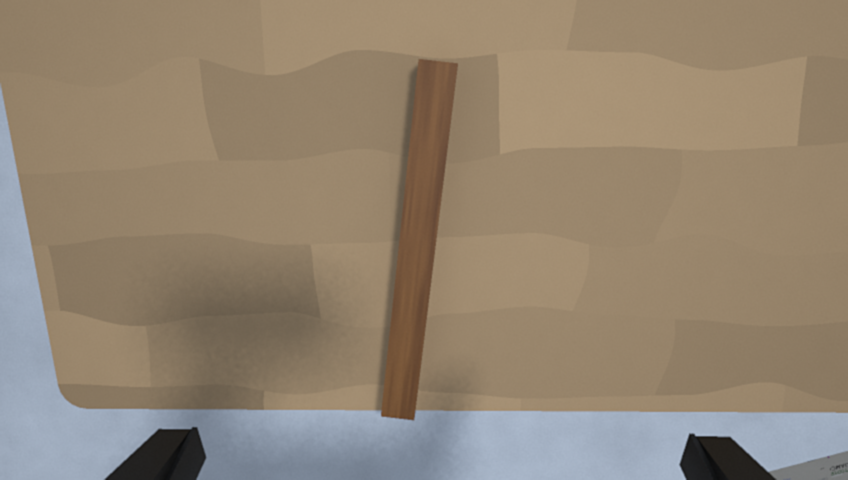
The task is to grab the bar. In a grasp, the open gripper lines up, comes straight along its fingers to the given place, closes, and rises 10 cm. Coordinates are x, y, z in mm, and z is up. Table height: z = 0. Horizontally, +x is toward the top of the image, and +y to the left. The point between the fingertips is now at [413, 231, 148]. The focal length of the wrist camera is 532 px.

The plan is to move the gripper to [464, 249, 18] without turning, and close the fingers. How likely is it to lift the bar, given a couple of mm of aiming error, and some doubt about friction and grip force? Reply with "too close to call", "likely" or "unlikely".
unlikely
